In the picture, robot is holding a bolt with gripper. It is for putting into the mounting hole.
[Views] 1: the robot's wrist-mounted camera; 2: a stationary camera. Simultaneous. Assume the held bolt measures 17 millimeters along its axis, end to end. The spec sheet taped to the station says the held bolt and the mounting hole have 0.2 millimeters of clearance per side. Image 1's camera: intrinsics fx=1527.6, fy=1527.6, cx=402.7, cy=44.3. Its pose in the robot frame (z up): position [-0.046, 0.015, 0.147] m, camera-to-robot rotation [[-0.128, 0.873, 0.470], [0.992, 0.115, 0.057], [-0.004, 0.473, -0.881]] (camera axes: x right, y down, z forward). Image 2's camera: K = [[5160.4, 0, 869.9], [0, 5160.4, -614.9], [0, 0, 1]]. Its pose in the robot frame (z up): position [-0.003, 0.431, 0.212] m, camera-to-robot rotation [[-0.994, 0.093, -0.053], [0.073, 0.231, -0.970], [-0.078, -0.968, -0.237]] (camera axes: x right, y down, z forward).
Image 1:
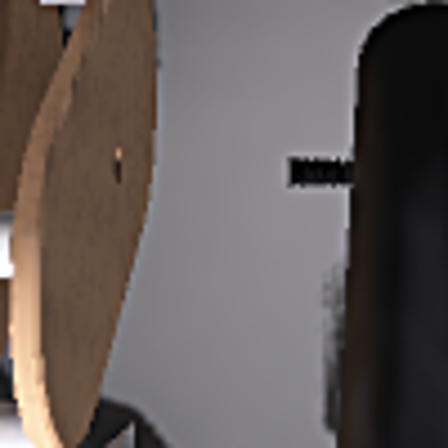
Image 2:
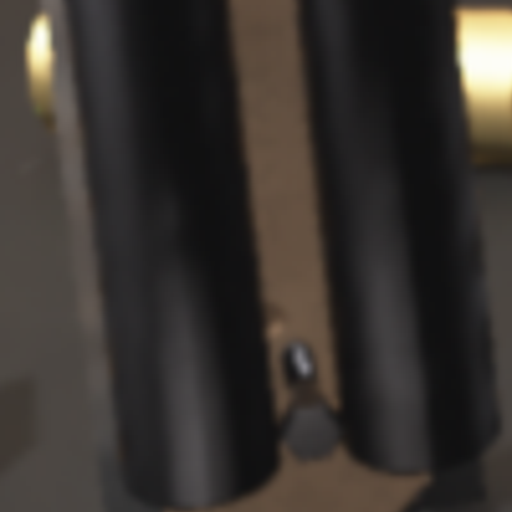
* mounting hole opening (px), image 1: (118, 166)
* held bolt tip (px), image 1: (289, 171)
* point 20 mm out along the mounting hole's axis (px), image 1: (331, 168)
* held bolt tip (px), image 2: (296, 355)
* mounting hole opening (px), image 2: (266, 318)
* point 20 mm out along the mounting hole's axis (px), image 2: (285, 409)
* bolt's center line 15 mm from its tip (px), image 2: (310, 426)
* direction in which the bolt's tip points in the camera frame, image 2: [-0.19, -0.21, 0.96]
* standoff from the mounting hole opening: 16.3 mm
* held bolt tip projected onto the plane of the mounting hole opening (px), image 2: (280, 283)
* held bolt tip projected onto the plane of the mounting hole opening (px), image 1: (111, 170)
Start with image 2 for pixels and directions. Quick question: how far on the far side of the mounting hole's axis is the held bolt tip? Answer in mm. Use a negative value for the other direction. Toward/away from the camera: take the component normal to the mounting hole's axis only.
-3.0
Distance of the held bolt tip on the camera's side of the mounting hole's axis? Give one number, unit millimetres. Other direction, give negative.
3.0
